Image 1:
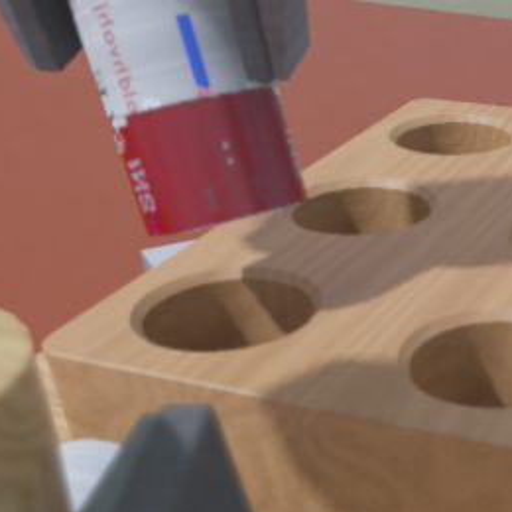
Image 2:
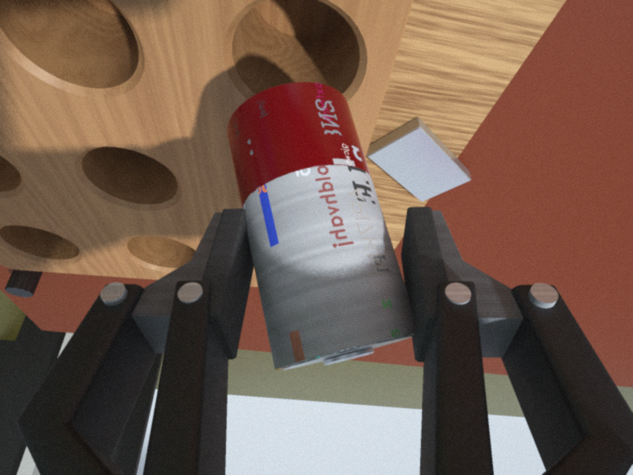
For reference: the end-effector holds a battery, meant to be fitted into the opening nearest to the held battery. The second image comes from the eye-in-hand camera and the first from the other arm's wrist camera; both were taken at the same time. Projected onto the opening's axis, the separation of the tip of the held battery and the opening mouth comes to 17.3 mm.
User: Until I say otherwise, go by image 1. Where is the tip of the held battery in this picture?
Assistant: (230, 218)
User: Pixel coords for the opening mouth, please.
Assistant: (227, 306)
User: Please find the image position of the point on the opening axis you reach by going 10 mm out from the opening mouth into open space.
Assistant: (219, 262)
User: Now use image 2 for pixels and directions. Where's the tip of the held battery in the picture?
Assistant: (288, 123)
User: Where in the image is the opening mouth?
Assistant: (295, 64)
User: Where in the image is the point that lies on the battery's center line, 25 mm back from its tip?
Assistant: (310, 207)
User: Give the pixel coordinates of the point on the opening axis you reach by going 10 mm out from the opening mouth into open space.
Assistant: (293, 88)
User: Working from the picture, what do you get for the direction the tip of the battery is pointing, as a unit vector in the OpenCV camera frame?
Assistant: [-0.24, -0.92, 0.30]
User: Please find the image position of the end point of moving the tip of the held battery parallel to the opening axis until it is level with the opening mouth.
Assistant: (292, 80)
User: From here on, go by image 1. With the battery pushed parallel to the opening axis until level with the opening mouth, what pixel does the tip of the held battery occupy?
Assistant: (244, 295)
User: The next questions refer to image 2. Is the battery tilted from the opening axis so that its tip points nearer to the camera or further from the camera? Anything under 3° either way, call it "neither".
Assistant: Nearer
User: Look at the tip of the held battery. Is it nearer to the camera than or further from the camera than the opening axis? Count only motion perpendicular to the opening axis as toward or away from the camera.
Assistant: Further
